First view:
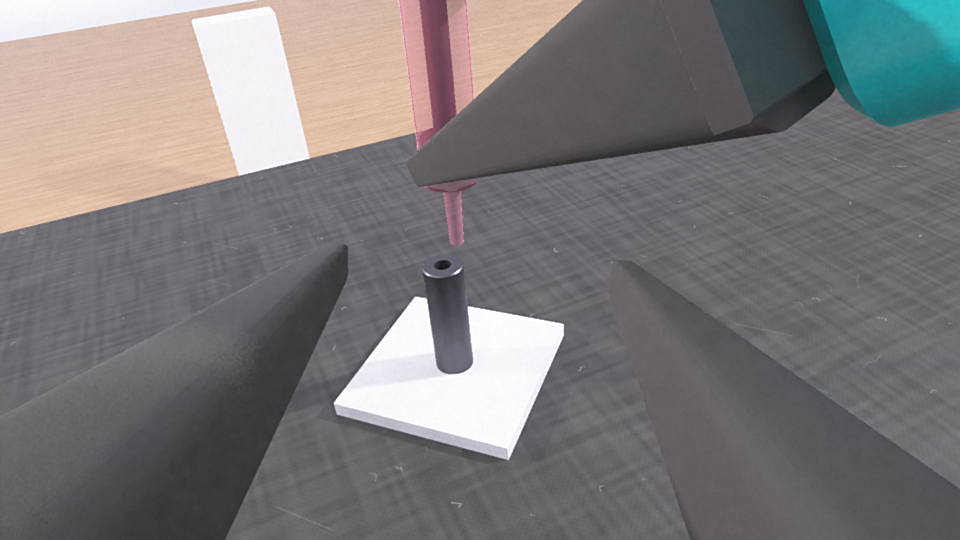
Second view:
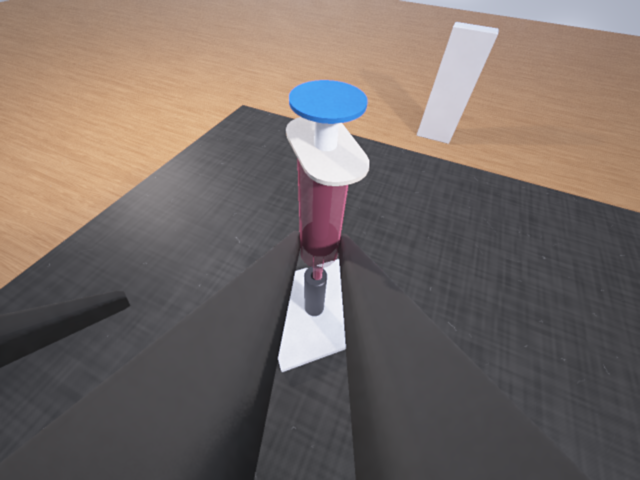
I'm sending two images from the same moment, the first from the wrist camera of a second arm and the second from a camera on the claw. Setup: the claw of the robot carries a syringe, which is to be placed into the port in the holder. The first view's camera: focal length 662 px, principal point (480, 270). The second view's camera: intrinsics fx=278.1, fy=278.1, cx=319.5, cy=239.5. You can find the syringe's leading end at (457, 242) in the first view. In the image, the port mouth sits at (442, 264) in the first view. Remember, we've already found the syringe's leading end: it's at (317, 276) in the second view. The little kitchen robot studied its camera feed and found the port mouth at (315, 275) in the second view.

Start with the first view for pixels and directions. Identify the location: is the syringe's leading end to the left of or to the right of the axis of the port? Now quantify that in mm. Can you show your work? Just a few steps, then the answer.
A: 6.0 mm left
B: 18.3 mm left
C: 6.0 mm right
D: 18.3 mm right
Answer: Bottom at (457, 242), port at (442, 264)
Gap along the axis ≈ 11.9 mm
Pushed straight in, it lands at (460, 271)
Its miss has a component of 17.0 px to the right
Scale that way ≈ 2.84 px/mm
Offset = 17.0 / 2.84 = 6.0 mm
Answer: C

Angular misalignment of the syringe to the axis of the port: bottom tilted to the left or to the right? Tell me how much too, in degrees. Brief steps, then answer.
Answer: Bottom at (457, 242)
50 mm back along its center line: (442, 99)
If it were straight, that would be at (441, 99)
The difference has a component of 1.4 px to the right
At about 3.37 px/mm, that's 1.4 / 3.37 = 0.4 mm
Its back end leans asin(0.4 / 50) = 0° that way
Answer: 0°

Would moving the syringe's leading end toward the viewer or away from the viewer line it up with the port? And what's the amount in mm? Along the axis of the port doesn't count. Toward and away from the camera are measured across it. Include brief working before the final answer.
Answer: The first view: bottom at (457, 242), port at (442, 264)
The second view: bottom at (317, 276), port at (315, 275)
Let g be the gap along the axis, d the offset away from the first view's camera, and s the offset to the right in the first view
s ≈ 6.0 mm
In the first view it looks 7.1 mm out along the axis: 0.84 g + 0.55 d - 0.01 s = 7.1
In the second view it looks 1.1 mm across the axis (right is positive): 0.66 d + 0.75 s = 1.1
Solving: g = 11.9 mm, d = -5.2 mm
Answer: 5.2 mm away
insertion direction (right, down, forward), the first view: [0.07, 0.82, 0.56]
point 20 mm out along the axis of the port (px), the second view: (316, 257)
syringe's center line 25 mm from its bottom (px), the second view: (319, 251)
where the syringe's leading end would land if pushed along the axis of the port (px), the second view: (316, 286)

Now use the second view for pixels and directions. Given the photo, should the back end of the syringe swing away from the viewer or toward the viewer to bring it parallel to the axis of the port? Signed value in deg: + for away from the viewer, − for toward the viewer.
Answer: 1

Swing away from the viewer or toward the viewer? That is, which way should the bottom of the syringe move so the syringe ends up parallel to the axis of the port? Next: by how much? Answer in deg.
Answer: 1° toward

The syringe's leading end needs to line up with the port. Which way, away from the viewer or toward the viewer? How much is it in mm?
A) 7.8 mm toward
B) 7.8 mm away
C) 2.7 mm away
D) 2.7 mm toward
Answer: B
